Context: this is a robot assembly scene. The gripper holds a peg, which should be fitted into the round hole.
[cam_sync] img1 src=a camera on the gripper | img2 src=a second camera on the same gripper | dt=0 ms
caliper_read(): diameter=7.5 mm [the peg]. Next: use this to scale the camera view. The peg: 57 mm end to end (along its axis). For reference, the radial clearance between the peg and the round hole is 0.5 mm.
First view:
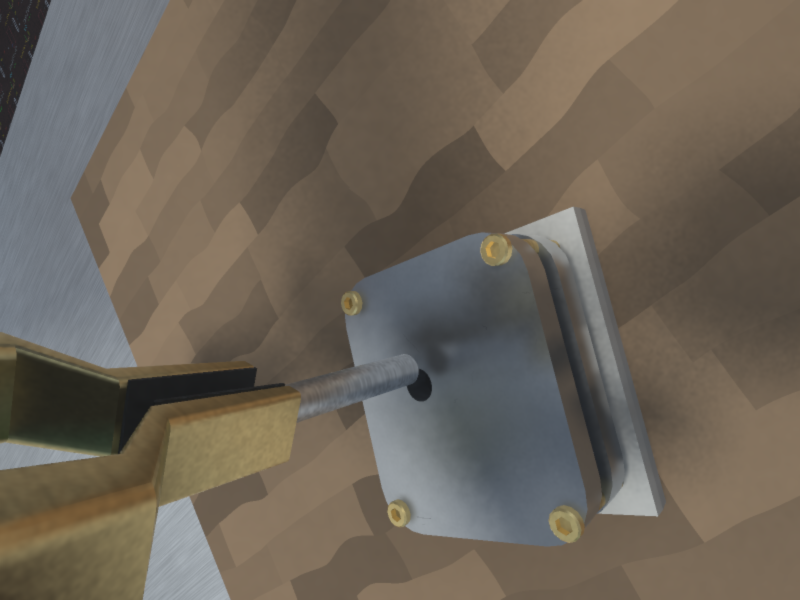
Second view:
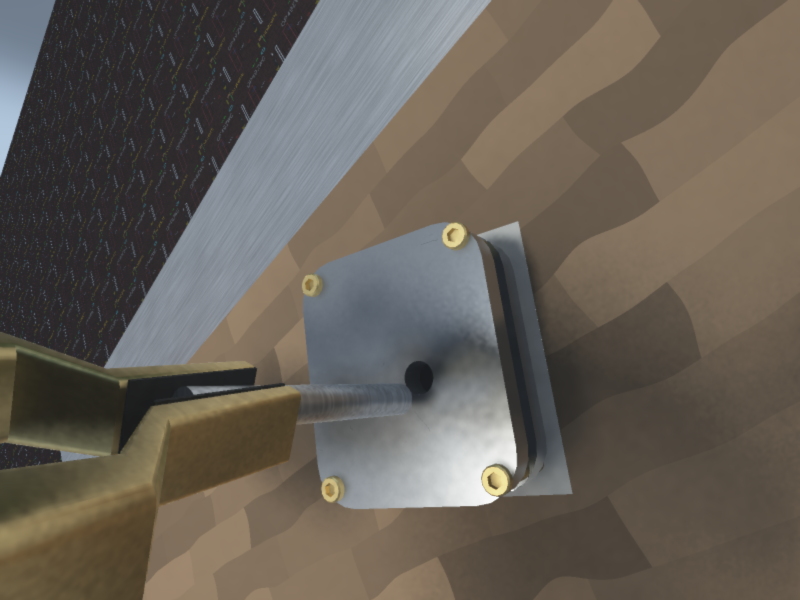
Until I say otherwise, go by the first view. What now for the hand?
Swing the peg's tail end 3° away from the camera, pivoting on its leading end. Shift the peg 4.5 mm down in the image and 2.9 mm away from the camera. Then guide it straight in.
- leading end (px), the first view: (406, 369)
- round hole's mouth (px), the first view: (418, 385)
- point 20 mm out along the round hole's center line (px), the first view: (361, 402)
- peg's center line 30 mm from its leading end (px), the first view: (311, 397)
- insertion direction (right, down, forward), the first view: [0.67, -0.09, 0.74]
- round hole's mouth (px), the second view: (418, 377)
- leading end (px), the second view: (399, 398)
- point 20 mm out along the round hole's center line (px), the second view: (371, 378)
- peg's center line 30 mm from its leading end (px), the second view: (309, 403)
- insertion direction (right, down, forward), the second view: [0.55, 0.11, 0.83]
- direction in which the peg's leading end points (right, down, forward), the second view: [0.59, 0.11, 0.80]
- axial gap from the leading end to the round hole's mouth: 6.0 mm
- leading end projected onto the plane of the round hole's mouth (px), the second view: (412, 397)
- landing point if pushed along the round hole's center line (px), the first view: (422, 365)
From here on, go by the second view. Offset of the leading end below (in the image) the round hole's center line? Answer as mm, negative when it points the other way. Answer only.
5.0
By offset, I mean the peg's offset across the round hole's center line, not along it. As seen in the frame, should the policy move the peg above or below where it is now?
Above
